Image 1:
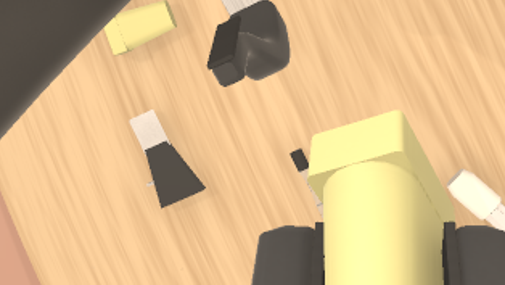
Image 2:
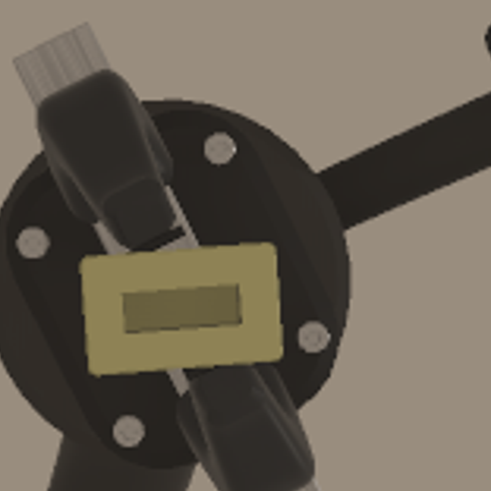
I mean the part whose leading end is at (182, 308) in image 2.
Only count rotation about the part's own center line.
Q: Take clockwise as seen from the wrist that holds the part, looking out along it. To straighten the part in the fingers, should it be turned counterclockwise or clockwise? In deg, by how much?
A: Clockwise, 22°

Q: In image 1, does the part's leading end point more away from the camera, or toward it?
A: Away

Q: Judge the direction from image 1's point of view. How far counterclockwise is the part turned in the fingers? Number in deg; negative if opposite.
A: 22

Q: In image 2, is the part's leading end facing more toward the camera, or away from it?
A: Toward
